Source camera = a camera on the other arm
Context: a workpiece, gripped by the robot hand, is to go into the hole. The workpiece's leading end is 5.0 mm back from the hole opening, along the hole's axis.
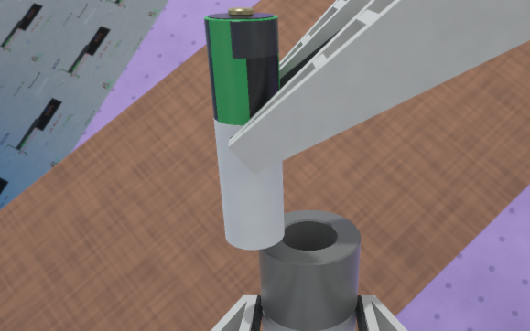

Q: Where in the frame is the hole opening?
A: (309, 234)
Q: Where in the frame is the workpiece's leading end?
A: (255, 235)
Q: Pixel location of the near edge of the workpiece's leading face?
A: (254, 251)
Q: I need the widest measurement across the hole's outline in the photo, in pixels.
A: 57 px
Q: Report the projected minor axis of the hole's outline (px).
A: 30 px
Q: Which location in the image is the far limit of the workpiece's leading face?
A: (256, 220)
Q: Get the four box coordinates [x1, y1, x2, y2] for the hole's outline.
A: [280, 220, 337, 249]
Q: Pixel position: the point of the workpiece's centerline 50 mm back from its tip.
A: (241, 15)
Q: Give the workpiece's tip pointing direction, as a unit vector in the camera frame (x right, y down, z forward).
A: [0.00, 0.89, 0.46]
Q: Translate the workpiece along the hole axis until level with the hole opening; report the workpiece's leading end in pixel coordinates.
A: (256, 252)
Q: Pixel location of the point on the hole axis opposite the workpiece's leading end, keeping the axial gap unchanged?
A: (309, 217)
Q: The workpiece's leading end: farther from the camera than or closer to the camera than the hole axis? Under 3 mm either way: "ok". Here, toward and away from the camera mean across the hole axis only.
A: Closer
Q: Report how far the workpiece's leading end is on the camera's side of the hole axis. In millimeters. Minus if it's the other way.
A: 8
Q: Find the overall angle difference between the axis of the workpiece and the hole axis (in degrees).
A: 0°
